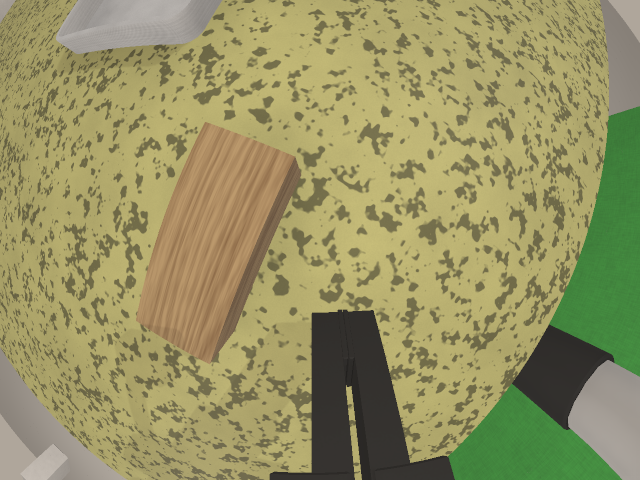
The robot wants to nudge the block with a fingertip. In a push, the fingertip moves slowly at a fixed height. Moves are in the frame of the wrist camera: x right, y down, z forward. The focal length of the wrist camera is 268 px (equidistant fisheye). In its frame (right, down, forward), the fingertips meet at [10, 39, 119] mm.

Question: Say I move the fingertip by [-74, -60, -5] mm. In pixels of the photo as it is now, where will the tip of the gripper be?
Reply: [183, 195]

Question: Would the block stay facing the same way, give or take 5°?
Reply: No

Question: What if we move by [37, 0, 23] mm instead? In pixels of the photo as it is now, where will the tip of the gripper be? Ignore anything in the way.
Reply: [404, 310]

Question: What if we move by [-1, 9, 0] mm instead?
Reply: [339, 343]

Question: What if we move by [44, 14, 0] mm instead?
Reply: [427, 346]

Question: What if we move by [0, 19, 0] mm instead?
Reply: [341, 361]
